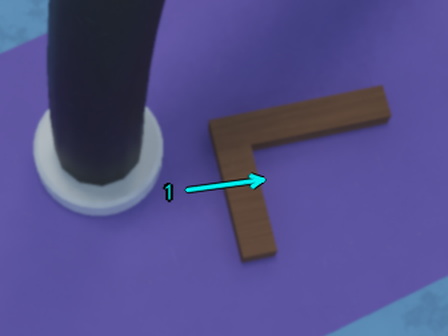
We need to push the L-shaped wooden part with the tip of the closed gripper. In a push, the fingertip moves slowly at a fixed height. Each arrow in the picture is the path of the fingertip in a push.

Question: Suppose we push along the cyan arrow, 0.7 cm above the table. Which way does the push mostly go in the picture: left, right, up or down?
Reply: right

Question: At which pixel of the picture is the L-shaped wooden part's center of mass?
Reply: [278, 152]

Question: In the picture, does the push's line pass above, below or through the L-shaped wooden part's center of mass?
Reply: Below it

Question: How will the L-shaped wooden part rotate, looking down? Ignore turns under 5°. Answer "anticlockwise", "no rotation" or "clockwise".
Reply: anticlockwise
